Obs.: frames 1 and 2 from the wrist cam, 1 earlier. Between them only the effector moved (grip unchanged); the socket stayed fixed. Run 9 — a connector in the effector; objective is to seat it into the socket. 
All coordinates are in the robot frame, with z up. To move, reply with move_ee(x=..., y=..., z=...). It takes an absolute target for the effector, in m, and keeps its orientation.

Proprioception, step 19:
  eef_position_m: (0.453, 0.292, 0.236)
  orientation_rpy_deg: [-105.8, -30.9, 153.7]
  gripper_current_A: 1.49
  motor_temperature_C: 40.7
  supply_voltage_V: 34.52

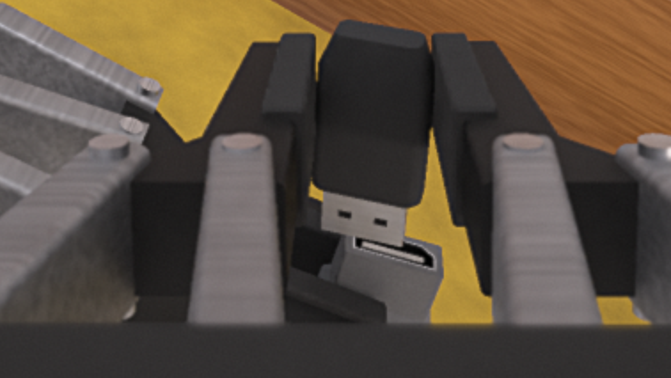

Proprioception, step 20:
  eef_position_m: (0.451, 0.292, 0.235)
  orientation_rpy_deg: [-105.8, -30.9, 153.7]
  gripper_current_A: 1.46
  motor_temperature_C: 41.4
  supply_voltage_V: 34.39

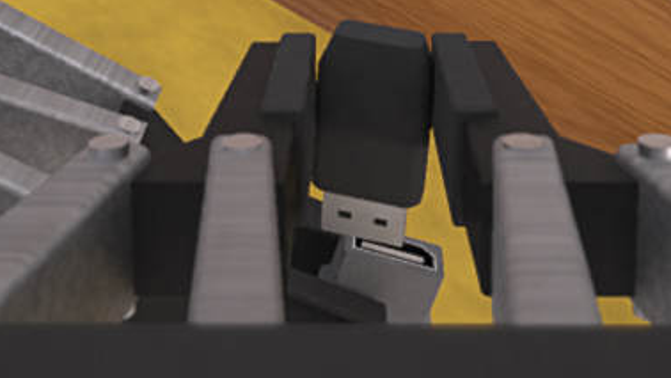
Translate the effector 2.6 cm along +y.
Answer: move_ee(x=0.451, y=0.318, z=0.235)
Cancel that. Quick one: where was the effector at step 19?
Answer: (0.453, 0.292, 0.236)
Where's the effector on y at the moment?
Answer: 0.292
